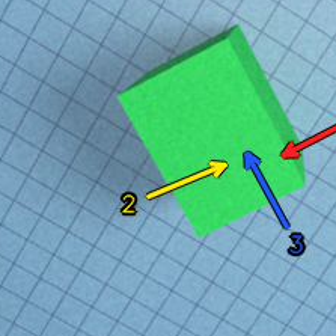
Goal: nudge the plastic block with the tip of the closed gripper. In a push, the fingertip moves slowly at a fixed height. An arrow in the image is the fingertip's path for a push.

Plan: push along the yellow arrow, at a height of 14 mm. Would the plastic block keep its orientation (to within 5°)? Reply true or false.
false

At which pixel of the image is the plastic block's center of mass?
[219, 124]

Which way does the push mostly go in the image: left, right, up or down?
right
